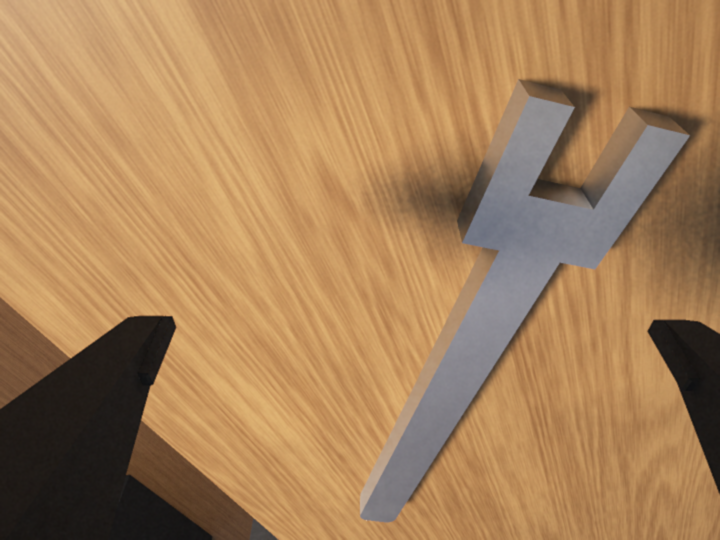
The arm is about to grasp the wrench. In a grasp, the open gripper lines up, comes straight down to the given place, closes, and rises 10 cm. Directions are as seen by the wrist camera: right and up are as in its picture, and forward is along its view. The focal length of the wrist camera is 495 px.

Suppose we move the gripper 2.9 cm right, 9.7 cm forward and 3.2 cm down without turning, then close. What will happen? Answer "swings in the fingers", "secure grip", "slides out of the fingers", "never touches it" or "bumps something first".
secure grip

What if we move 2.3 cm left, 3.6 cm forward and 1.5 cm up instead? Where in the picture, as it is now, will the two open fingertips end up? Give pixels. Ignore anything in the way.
[145, 259] and [504, 261]

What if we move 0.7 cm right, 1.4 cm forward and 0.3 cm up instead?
[223, 301] and [645, 304]

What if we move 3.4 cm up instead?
[175, 175] and [649, 176]
